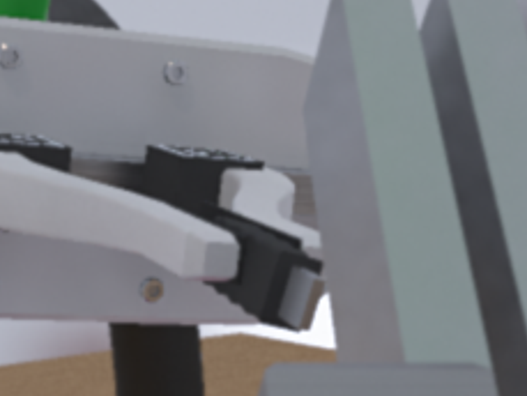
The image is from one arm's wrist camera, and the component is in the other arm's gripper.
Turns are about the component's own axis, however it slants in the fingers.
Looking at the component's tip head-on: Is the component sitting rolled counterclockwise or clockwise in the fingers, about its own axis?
Clockwise
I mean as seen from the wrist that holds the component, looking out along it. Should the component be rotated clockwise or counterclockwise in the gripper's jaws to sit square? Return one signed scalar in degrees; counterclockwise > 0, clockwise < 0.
-10.4
